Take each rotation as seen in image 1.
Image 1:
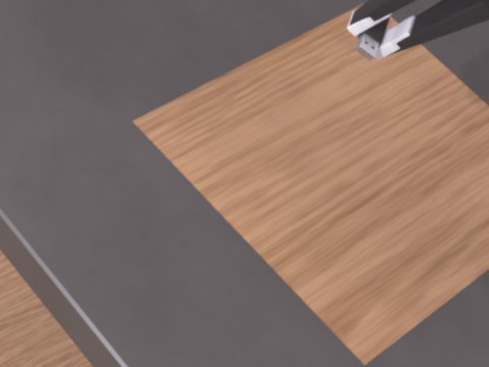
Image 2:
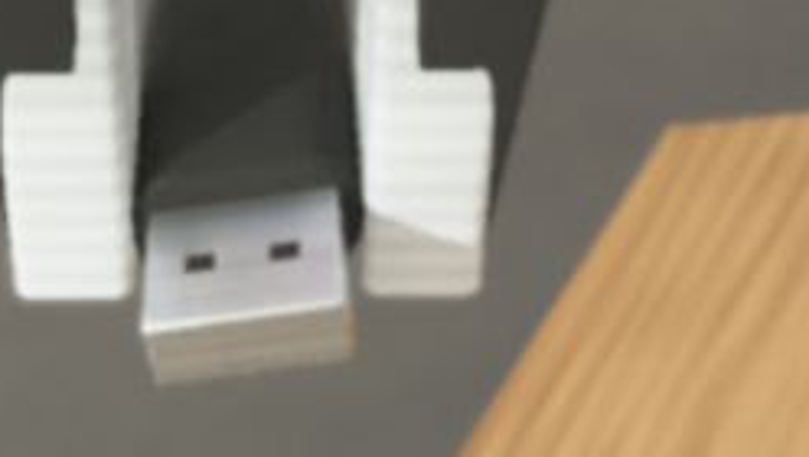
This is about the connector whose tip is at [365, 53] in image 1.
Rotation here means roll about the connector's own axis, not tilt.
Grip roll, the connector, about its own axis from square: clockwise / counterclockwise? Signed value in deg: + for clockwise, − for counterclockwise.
-9.3
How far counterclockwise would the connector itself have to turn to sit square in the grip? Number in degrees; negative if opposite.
-9.3
